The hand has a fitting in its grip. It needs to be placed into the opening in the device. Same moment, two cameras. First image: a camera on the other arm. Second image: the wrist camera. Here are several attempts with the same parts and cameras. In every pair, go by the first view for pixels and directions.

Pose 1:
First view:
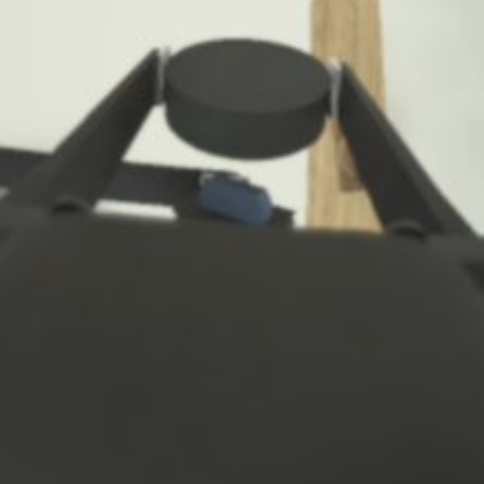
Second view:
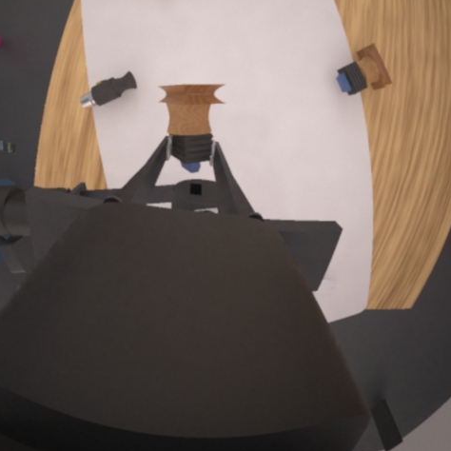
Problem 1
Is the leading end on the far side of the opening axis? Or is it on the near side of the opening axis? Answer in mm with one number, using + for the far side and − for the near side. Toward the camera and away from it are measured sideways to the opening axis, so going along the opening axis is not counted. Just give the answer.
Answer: -6.1
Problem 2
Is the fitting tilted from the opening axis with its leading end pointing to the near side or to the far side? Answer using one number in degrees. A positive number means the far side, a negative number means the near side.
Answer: 7.3
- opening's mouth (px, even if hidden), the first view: (244, 130)
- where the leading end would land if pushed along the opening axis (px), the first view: (239, 141)

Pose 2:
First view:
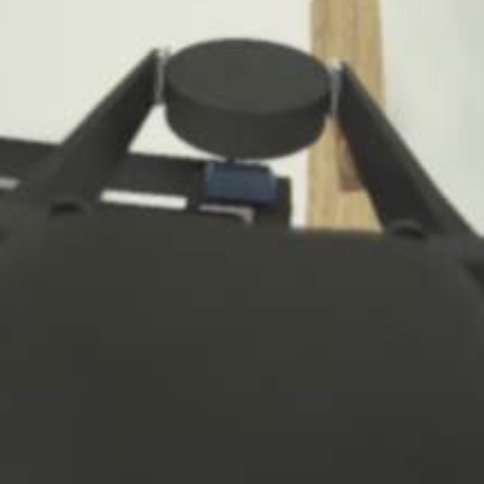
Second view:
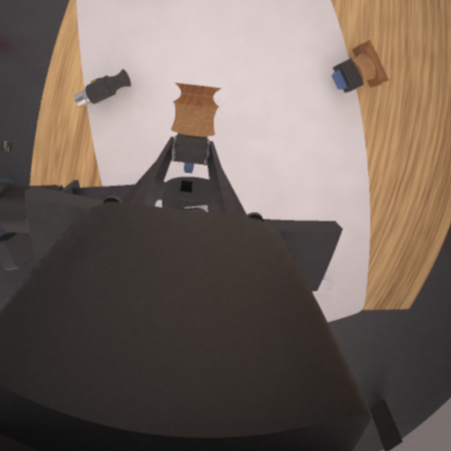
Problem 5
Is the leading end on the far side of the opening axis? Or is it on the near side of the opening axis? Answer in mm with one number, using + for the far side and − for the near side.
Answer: 0.0
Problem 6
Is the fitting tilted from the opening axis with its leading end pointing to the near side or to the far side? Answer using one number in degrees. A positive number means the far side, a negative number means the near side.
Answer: 0.0
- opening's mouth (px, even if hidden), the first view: (244, 130)
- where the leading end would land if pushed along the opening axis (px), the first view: (244, 130)

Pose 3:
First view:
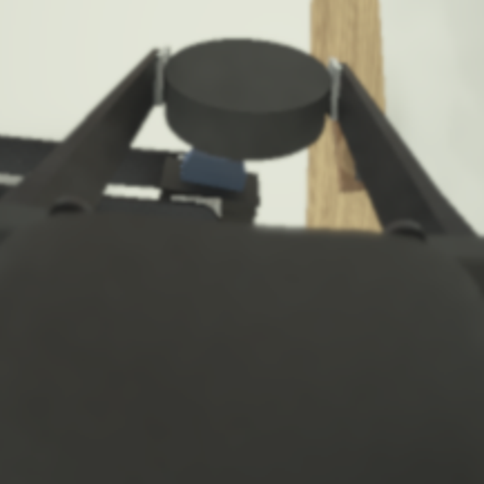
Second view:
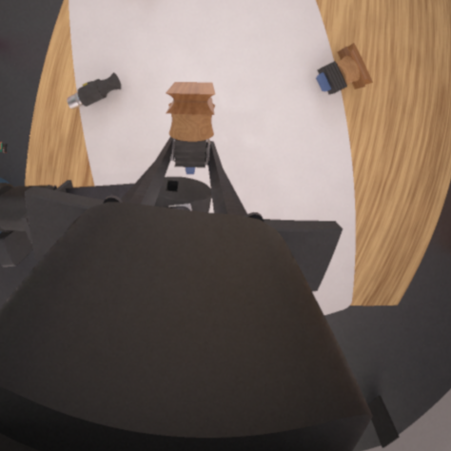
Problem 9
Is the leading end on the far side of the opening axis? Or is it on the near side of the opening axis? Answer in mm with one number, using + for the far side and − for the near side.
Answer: 12.7
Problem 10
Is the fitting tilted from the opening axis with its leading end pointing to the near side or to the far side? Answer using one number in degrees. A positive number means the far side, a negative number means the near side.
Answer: 5.3
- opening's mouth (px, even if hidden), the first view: (244, 130)
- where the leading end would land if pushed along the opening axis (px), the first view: (219, 107)

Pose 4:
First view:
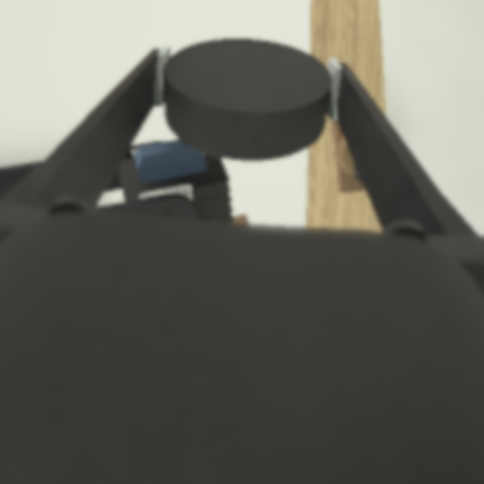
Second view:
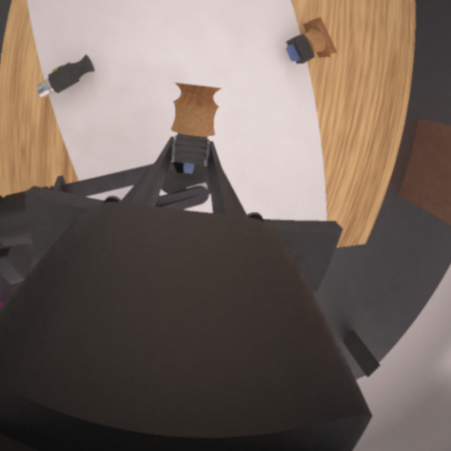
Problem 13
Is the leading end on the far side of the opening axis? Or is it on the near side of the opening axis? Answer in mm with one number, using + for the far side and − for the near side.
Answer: 2.9
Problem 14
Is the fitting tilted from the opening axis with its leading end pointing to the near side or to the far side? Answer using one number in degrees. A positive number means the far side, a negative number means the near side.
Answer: -3.9
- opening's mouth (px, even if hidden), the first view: (244, 130)
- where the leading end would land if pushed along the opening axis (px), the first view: (167, 122)

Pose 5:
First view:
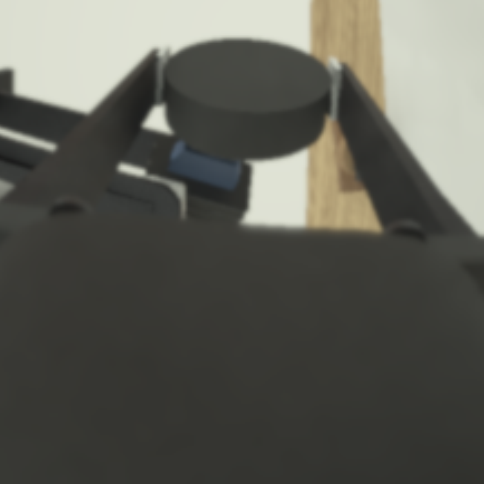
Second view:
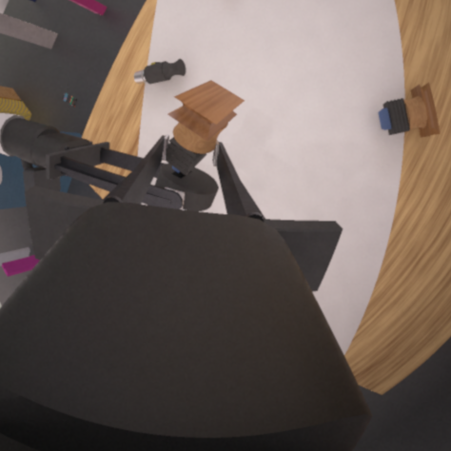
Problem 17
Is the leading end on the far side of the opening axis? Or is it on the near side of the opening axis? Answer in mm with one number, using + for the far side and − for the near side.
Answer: 0.8
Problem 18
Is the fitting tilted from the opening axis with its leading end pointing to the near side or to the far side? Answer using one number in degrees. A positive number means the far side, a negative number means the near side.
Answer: -11.9
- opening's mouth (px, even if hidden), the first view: (244, 130)
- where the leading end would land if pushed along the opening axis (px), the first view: (212, 127)
